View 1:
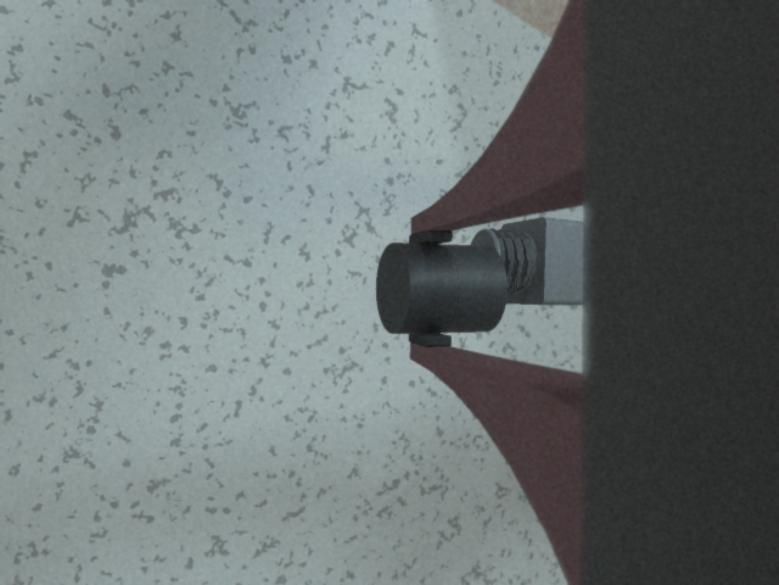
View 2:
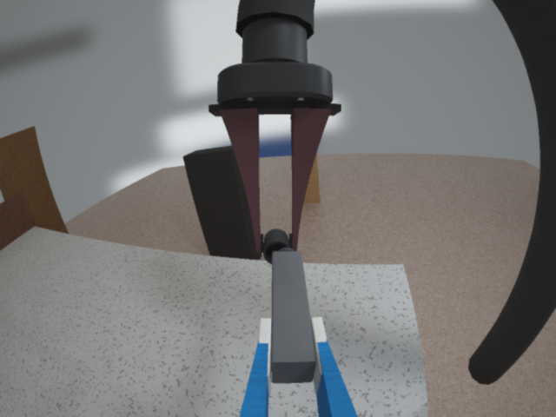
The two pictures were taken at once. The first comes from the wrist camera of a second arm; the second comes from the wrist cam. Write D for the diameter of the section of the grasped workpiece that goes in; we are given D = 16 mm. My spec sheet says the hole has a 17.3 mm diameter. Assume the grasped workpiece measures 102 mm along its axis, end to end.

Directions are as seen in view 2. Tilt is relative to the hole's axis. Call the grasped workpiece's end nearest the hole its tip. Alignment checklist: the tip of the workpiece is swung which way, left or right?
right
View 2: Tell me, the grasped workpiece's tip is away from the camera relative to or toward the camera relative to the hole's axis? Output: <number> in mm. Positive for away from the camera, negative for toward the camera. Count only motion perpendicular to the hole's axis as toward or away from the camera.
2.8
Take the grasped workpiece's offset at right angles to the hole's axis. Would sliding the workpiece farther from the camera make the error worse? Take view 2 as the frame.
Yes
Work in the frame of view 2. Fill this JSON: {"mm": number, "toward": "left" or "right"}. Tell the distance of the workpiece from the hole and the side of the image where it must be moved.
{"mm": 6.8, "toward": "left"}
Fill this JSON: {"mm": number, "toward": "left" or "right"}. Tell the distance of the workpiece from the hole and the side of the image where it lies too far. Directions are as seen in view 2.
{"mm": 6.8, "toward": "right"}
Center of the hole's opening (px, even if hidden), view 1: (484, 288)
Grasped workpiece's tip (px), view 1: (481, 260)
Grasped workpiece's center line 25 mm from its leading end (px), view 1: (567, 265)
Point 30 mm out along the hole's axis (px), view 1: (586, 289)
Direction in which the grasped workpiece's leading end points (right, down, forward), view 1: [-0.93, -0.03, -0.36]
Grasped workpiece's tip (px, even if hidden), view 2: (286, 256)
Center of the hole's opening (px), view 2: (276, 253)
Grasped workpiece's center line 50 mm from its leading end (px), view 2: (288, 298)
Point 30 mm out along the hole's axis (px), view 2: (278, 276)
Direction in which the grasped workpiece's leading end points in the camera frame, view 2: [0.00, -0.31, 0.95]
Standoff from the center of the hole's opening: 0.3 mm
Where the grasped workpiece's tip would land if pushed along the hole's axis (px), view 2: (286, 256)
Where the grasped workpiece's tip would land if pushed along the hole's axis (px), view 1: (480, 260)
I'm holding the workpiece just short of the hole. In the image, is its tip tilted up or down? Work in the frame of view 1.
Up
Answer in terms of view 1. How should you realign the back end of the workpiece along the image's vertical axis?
Tilt it up
